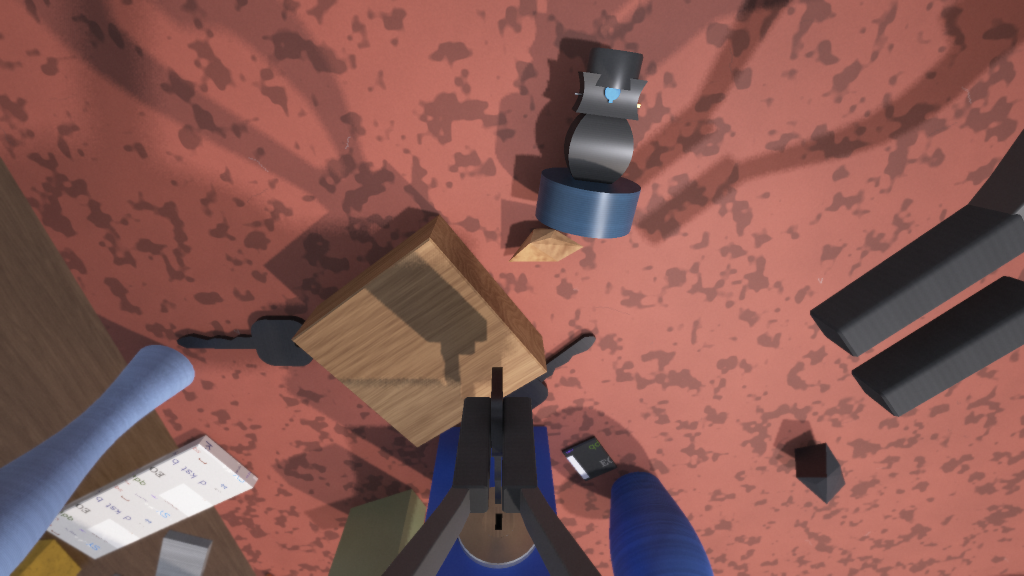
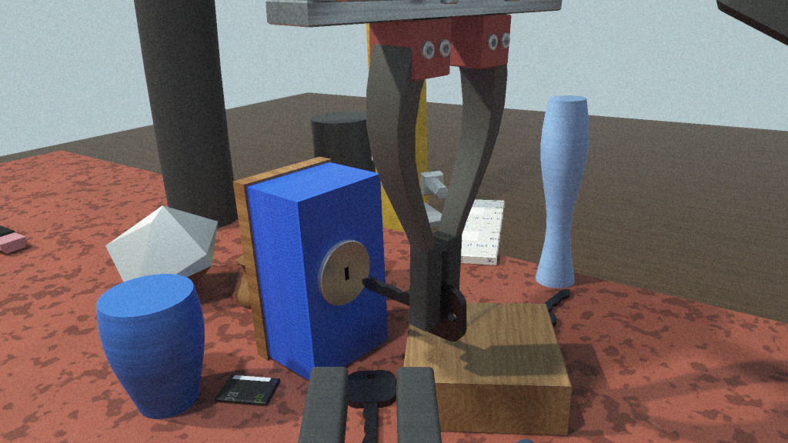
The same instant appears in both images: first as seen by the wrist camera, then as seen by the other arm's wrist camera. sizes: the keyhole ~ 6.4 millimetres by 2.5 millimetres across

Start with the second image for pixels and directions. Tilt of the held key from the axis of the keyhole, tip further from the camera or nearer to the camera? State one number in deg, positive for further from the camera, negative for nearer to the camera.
0.2

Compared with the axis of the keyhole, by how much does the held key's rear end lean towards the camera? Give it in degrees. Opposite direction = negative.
0.2
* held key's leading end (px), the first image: (498, 501)
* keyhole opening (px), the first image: (498, 521)
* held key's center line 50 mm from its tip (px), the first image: (497, 392)
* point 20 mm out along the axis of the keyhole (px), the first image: (498, 484)
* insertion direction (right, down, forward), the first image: [-0.01, 0.89, 0.46]
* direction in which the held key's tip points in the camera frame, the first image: [-0.01, 0.89, 0.46]
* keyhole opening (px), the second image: (346, 273)
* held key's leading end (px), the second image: (363, 280)
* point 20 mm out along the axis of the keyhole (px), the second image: (378, 286)
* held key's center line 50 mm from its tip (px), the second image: (455, 315)
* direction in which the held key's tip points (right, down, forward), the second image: [-0.74, -0.21, 0.64]
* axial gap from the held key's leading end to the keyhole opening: 10.7 mm
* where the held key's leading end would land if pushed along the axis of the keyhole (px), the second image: (346, 273)
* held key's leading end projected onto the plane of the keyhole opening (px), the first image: (498, 521)
